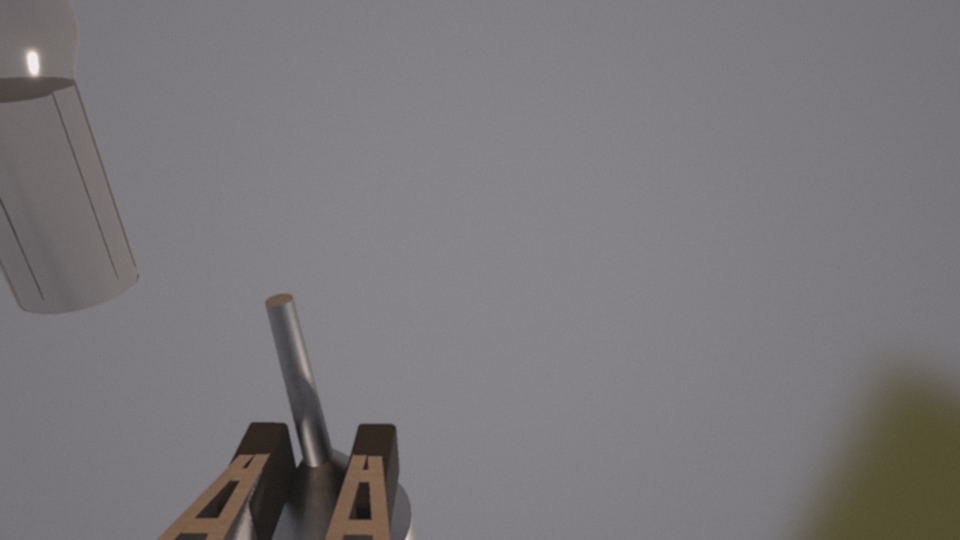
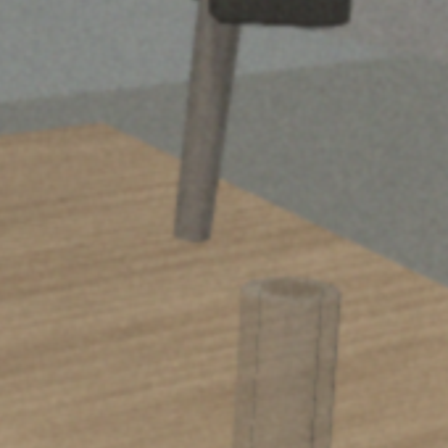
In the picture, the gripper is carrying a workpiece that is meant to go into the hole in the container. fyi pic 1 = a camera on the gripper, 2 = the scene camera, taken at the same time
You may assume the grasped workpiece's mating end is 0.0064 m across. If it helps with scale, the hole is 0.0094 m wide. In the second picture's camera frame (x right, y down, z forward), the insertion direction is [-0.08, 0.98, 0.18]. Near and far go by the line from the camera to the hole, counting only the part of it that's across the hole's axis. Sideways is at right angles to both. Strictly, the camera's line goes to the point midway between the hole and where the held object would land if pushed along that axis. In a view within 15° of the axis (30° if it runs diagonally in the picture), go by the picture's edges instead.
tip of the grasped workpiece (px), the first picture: x=279, y=299
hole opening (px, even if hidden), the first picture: x=81, y=287
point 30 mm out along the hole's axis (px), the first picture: x=139, y=436
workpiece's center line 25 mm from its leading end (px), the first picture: x=305, y=405
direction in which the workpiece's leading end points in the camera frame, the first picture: [-0.06, -0.90, -0.43]
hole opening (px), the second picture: x=291, y=288
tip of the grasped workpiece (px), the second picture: x=191, y=236
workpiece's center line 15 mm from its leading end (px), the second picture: x=205, y=130
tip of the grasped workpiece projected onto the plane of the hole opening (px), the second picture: x=186, y=328
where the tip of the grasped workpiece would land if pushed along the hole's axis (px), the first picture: x=267, y=236
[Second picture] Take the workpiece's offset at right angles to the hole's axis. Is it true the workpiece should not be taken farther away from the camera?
No
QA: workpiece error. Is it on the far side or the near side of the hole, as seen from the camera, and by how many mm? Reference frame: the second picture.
Near side, 24 mm
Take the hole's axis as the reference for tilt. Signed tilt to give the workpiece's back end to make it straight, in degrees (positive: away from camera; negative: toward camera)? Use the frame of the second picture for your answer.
+3.9°
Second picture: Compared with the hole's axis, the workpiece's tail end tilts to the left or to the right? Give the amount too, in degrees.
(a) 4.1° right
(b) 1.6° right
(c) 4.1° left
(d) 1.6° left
a
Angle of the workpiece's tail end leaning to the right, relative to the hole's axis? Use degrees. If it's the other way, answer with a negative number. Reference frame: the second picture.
4.1
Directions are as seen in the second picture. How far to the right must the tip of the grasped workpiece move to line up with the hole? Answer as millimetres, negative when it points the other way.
15
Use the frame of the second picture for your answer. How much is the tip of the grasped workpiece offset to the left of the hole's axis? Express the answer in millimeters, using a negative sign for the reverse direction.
15
